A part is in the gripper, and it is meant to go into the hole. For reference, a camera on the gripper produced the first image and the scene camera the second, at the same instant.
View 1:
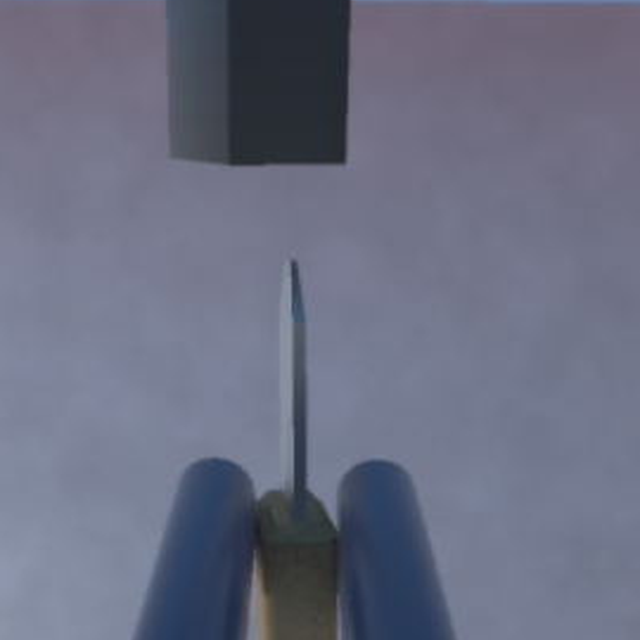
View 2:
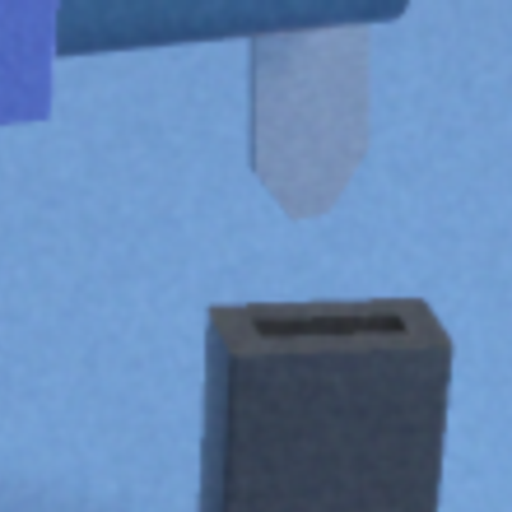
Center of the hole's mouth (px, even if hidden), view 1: (251, 161)
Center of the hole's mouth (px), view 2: (330, 325)
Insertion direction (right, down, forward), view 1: [0.01, -0.95, -0.31]
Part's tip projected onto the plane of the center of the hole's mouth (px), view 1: (292, 161)
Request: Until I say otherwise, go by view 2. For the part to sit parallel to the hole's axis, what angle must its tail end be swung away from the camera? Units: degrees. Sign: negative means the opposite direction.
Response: 1
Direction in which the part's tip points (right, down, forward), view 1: [-0.02, -0.97, -0.26]
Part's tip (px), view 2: (308, 216)
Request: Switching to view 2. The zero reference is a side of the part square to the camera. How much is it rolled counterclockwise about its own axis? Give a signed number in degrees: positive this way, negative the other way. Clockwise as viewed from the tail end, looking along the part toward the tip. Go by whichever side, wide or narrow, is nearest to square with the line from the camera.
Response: 28
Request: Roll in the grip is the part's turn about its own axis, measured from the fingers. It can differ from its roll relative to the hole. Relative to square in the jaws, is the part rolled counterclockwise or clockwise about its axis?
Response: Clockwise
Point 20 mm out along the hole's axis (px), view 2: (339, 184)
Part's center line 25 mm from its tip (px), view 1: (293, 430)
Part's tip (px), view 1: (291, 259)
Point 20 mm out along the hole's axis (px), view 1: (251, 304)
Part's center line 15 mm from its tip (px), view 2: (309, 107)
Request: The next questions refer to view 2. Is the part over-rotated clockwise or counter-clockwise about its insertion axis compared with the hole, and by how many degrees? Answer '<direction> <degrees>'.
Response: counter-clockwise 14
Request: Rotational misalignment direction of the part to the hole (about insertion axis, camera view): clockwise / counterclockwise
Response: counterclockwise
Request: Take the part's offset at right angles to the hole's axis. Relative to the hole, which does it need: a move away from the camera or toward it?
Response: toward
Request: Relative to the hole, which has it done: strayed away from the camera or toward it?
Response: away
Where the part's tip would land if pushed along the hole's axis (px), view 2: (303, 310)
